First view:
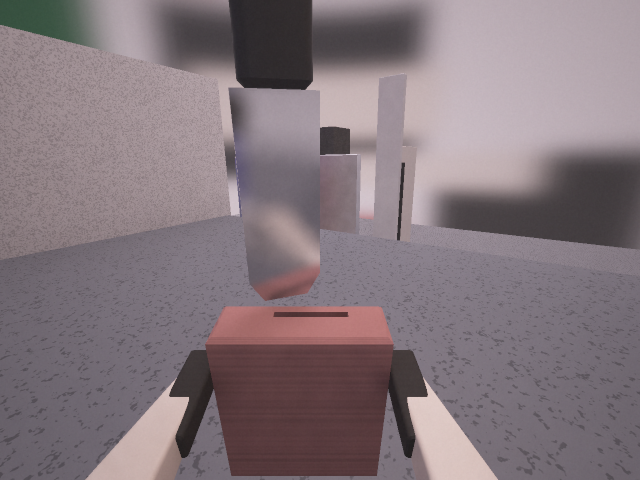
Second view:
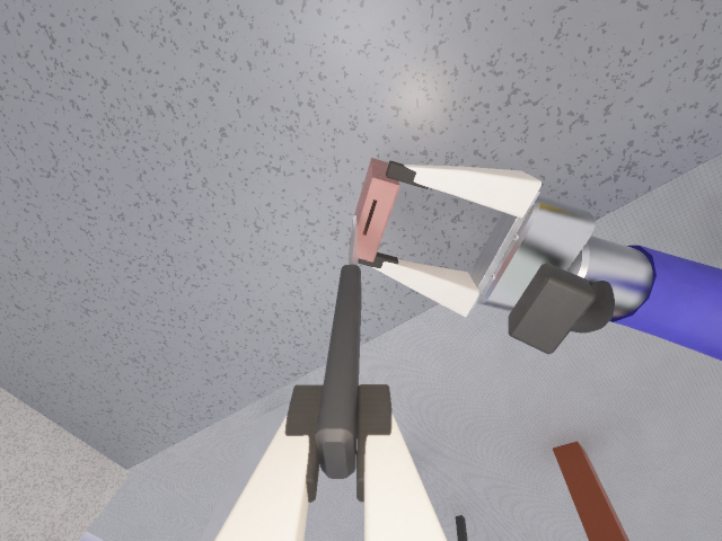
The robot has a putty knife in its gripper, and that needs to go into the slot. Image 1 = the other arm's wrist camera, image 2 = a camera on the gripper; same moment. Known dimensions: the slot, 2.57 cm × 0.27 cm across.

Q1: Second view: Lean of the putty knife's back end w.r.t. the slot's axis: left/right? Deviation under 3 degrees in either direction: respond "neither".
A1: neither

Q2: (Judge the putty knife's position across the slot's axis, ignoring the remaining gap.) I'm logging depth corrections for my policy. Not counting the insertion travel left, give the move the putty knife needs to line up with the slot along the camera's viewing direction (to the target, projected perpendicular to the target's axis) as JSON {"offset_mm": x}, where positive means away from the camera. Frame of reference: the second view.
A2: {"offset_mm": -7}

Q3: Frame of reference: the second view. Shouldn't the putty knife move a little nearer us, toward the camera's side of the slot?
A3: Yes

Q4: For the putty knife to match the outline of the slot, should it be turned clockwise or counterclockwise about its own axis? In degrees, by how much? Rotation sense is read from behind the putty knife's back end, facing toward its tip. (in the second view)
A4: Clockwise, 19 degrees

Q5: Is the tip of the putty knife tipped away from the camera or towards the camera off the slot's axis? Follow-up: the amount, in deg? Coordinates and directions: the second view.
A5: 0 degrees

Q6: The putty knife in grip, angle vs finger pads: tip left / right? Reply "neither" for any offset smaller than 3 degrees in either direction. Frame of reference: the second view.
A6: neither

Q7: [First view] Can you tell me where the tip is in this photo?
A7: (286,296)

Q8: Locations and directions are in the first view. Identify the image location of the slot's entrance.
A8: (310,314)

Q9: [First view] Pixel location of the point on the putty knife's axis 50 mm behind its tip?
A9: (278,153)

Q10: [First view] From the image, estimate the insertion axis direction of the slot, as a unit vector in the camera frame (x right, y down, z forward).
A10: [0.00, 0.92, 0.39]

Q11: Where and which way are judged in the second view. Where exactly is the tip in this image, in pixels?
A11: (356,229)

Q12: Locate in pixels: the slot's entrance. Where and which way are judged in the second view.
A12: (369,218)

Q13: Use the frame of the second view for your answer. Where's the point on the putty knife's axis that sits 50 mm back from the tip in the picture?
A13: (353,264)

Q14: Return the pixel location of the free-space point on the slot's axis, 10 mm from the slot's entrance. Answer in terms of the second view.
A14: (369,223)

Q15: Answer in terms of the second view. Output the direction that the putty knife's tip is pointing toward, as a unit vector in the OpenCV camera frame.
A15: [0.02, -0.49, 0.87]

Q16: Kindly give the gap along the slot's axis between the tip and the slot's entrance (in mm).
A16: 3 mm

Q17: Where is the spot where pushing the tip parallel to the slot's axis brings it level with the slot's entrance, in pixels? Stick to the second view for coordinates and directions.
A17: (356,227)

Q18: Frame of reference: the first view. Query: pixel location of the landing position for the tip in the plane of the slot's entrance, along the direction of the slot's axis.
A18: (286,303)

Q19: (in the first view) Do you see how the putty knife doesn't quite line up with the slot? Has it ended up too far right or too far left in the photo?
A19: It's ended up too far left.

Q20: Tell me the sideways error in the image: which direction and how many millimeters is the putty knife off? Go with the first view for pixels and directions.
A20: Left, 8 mm

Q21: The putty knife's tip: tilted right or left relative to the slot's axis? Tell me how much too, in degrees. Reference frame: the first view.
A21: 0 degrees
